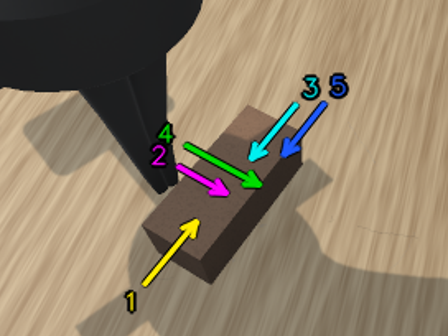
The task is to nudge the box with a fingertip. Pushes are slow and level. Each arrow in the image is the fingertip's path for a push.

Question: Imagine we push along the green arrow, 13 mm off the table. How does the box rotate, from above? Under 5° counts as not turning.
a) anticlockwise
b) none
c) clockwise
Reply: c
